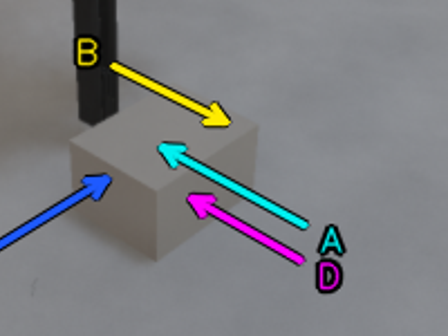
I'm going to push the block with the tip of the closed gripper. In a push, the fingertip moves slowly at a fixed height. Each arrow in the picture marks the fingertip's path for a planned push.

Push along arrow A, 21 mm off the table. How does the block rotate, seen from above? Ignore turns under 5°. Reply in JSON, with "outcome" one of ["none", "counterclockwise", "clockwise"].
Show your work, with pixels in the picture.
The push goes from [304, 225] to [163, 147].
In the picture, it goes mostly left.
The center of mass is at [165, 167]. Projected to the push's height, it's at [165, 149].
The push's line passes through the center of mass.
Pushing left, through the center of mass, slides it with almost no turn.
Answer: {"outcome": "none"}
